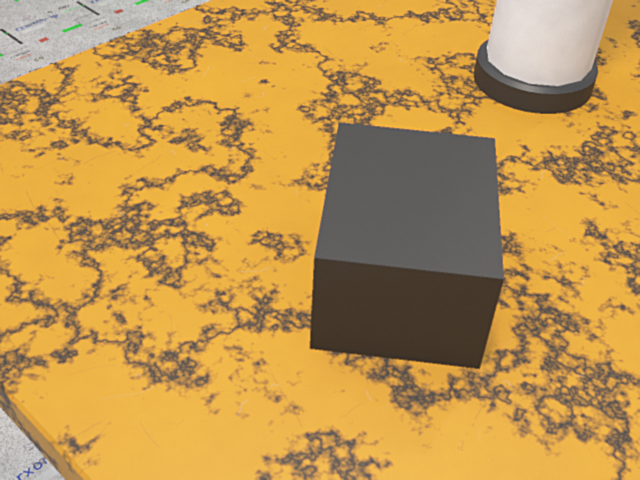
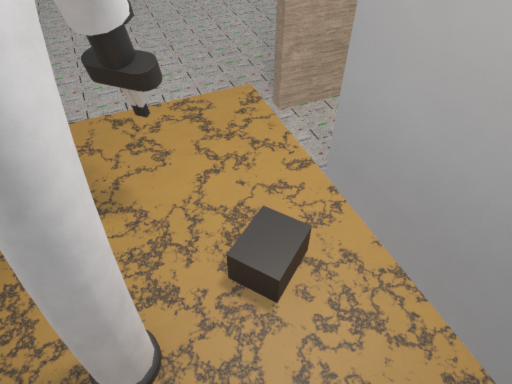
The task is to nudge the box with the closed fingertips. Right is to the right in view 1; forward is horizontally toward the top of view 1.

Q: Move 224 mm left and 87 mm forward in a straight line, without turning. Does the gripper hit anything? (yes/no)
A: no
